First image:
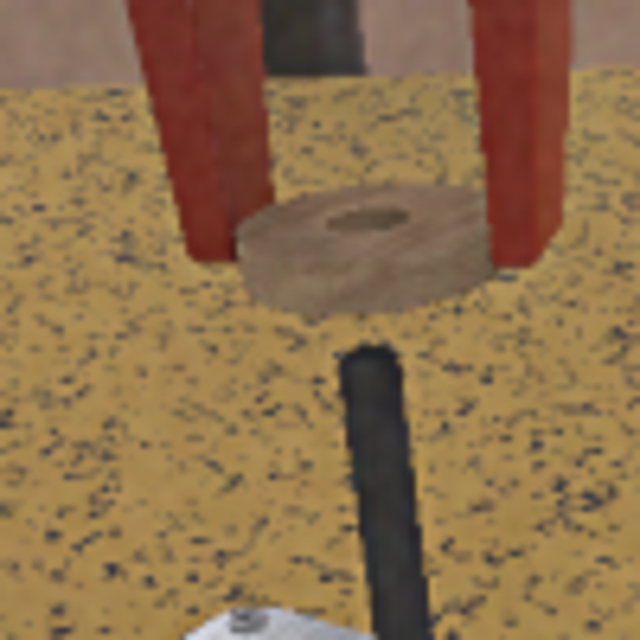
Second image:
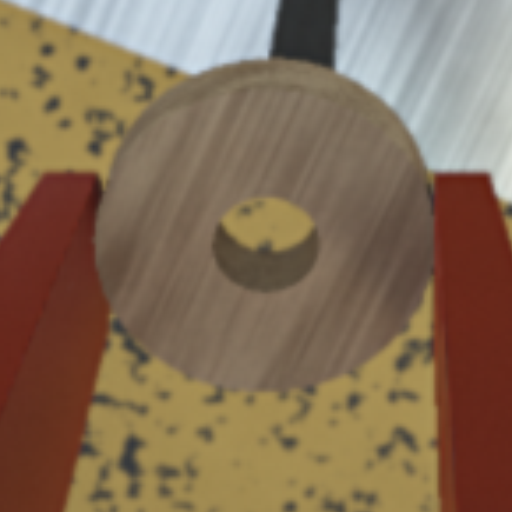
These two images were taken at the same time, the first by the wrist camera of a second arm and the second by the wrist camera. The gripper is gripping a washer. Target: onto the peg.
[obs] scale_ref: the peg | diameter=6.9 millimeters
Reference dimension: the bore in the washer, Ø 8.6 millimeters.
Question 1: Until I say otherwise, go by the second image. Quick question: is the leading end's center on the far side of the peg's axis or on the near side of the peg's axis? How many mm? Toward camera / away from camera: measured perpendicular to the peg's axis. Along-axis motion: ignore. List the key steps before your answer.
The second image: leading end at (269, 205), peg at (291, 137)
The first image: leading end at (376, 272), peg at (367, 352)
Let g be the gap along the axis, d the offset away from the second image's camera, and s the offset to the right in the second image
s ≈ -1.1 mm
In the second image it looks 5.8 mm out along the axis: 0.45 g + 0.89 d + 0.01 s = 5.8
In the first image it looks 8.2 mm out along the axis: 0.92 g + 0.35 d + 0.17 s = 8.2
Solving: g = 8.2 mm, d = 2.4 mm
Final answer: 2.4 mm to the far side

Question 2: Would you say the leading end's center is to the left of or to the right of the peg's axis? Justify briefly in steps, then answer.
Leading end at (269, 205), peg at (291, 137)
Gap along the axis ≈ 8.3 mm
Pushed straight on, it lands at (276, 158)
Its miss has a component of 12.5 px left
Scale that way ≈ 11.09 px/mm
Offset = 12.5 / 11.09 = 1.1 mm
Final answer: left

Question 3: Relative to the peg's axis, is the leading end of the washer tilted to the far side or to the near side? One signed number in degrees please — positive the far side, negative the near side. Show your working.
If it were straight, the washer would be seen about 30° from end-on
It's seen about 32° from end-on
Its rear end leans 32 - 30 = 2° to the far side, so its leading end points to the near side
Final answer: -2
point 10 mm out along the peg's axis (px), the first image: (355, 264)
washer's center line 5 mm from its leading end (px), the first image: (369, 227)
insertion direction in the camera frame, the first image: [0.03, 0.87, 0.49]
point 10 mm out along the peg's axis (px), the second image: (284, 193)
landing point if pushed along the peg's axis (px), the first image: (385, 345)

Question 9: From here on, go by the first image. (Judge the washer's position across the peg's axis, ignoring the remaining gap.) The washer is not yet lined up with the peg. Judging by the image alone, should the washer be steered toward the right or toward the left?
Toward the left

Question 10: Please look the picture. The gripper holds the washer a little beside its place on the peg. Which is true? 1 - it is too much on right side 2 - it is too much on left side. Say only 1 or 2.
1
